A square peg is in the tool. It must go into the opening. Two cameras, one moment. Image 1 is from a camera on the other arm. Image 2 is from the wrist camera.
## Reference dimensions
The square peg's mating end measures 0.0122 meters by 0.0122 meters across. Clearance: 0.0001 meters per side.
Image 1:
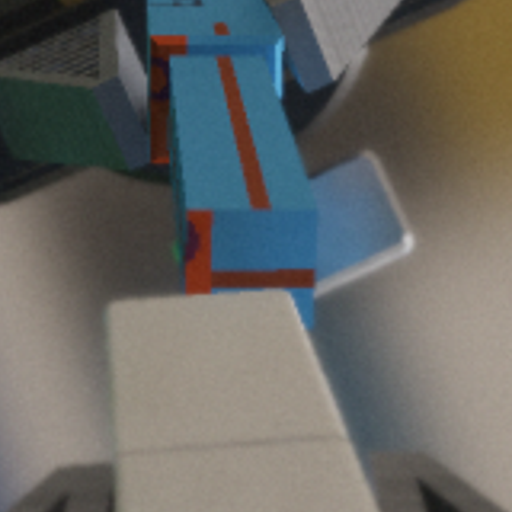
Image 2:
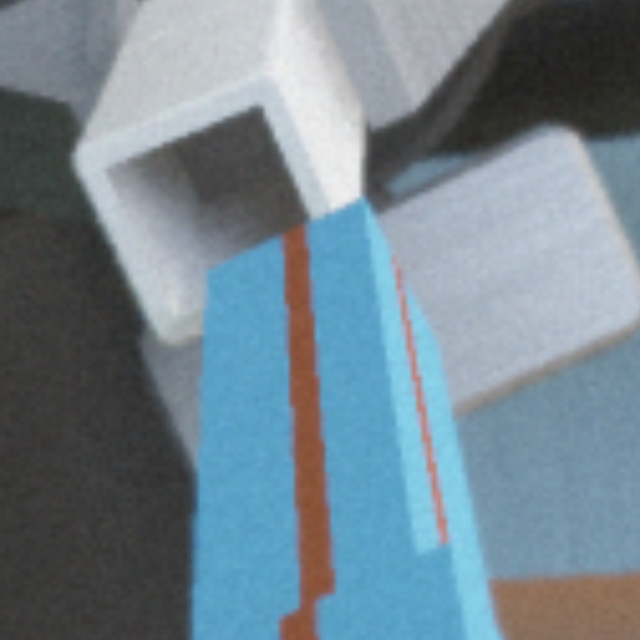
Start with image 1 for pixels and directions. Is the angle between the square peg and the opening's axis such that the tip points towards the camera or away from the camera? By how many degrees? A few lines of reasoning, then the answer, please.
Tip at (251, 270)
50 mm back along its center line: (220, 122)
If it were straight, that would be at (207, 143)
The difference has a component of 17.2 px towards the camera
At about 7.86 px/mm, that's 17.2 / 7.86 = 2.2 mm
Its rear end leans asin(2.2 / 50) = 3° that way, so its tip points away from the camera
Answer: Away, 3°
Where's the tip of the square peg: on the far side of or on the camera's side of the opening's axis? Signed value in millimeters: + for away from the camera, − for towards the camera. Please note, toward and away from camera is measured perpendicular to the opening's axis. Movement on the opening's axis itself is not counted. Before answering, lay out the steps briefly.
Tip at (251, 270), opening at (202, 380)
Gap along the axis ≈ 8.9 mm
Pushed straight in, it lands at (262, 303)
Its miss has a component of 58.7 px towards the camera
Scale that way ≈ 10.38 px/mm
Offset = 58.7 / 10.38 = 5.7 mm
Answer: -5.7
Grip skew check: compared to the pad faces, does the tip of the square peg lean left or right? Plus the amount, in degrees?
Left, 2°
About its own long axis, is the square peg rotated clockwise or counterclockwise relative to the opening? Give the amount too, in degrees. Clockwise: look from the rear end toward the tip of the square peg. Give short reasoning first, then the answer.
Across its tip, its midline runs from (186, 271) to (315, 270)
Matched to the opening, that would run from (186, 274) to (315, 267)
So it's rolled about 3° counterclockwise
Answer: Counterclockwise, 3°
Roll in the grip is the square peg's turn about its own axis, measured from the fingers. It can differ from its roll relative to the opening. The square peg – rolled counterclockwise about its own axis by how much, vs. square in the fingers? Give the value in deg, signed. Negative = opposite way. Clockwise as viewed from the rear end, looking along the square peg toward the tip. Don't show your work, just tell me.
24
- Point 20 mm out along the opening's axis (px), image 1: (186, 304)
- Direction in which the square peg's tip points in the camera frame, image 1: [0.08, 0.42, -0.90]
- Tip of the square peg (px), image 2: (322, 307)
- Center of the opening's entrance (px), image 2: (216, 212)
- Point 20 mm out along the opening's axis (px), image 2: (198, 300)
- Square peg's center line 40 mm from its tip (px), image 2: (345, 565)
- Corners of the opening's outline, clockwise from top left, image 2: (103, 168), (260, 102), (328, 257), (174, 318)
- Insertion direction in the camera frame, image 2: [0.02, -0.41, 0.91]
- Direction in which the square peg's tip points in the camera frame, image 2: [-0.03, -0.44, 0.90]
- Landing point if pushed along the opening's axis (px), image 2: (325, 268)
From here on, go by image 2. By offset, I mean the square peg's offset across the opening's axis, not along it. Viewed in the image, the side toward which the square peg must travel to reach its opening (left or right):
Left
